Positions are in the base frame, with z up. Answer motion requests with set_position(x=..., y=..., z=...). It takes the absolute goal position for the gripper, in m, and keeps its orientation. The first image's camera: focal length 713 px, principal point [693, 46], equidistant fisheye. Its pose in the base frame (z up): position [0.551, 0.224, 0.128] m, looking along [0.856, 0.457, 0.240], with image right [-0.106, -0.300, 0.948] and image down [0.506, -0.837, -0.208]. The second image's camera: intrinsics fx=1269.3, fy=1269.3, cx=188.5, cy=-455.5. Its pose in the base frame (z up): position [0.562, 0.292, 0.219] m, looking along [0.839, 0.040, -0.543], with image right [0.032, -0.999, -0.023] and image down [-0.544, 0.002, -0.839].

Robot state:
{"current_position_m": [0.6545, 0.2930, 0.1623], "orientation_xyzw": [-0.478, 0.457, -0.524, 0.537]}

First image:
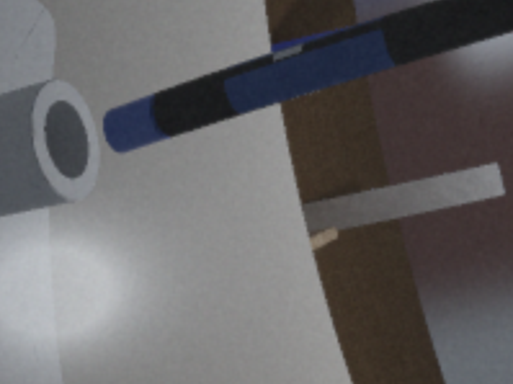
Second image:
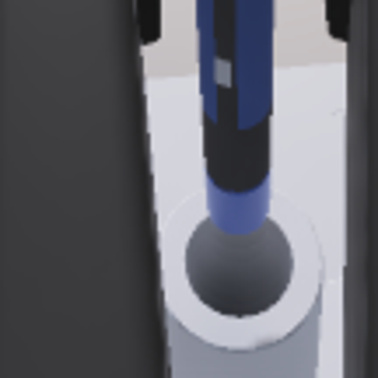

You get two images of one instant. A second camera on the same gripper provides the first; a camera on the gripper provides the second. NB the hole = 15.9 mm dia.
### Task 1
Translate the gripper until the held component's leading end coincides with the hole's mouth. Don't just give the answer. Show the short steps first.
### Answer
Now at [0.6545, 0.2930, 0.1623]
Move by [-0.0017, -0.0001, -0.0117]
x: 0.6545 - 0.0017 = 0.6528
y: 0.2930 - 0.0001 = 0.2929
z: 0.1623 - 0.0117 = 0.1506
Final answer: set_position(x=0.6528, y=0.2929, z=0.1506)
